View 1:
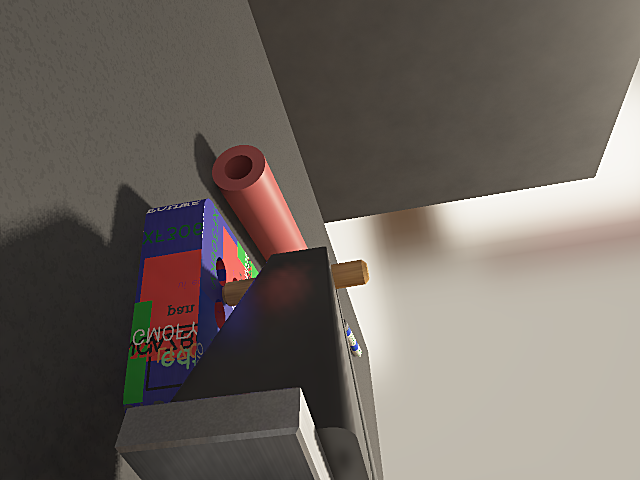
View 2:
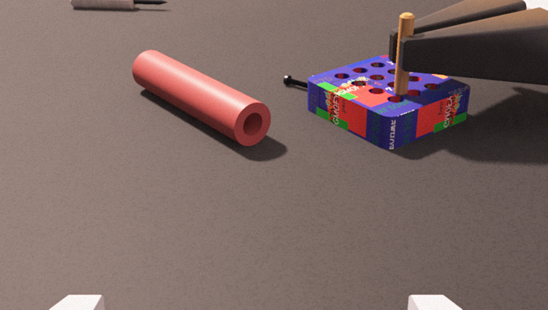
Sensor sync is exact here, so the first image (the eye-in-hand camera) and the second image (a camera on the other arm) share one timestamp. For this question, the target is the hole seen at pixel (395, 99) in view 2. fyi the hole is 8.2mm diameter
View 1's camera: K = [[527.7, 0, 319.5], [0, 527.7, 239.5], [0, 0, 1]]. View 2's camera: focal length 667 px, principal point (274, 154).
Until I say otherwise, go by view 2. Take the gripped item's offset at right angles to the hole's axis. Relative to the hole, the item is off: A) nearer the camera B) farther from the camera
B
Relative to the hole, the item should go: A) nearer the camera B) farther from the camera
A
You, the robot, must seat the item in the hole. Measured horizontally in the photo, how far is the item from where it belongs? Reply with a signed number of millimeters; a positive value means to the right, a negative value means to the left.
+2 mm
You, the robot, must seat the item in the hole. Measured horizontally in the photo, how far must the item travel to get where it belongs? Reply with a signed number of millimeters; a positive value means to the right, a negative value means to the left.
-2 mm
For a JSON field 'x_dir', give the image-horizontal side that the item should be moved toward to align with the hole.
left
